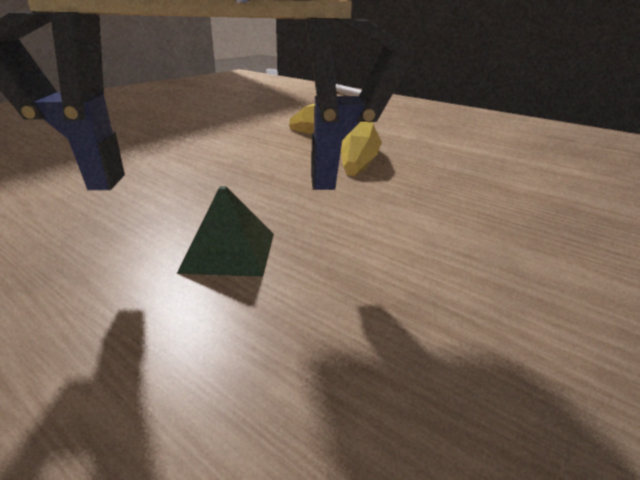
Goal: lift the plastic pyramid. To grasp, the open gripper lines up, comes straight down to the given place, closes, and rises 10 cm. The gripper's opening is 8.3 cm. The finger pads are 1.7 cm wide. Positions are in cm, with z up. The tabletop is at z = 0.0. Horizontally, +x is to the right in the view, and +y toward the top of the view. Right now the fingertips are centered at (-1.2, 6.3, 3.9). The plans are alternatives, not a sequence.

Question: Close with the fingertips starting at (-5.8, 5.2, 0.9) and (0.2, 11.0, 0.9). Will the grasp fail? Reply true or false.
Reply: true

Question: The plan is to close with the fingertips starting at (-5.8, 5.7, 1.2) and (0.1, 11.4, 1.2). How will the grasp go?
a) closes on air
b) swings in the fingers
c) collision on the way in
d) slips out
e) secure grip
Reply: d

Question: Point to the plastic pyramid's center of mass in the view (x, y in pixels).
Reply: (227, 235)

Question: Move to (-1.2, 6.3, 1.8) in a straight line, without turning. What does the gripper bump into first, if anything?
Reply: Nothing

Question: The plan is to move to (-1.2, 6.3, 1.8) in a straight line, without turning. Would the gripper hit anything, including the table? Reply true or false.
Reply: false
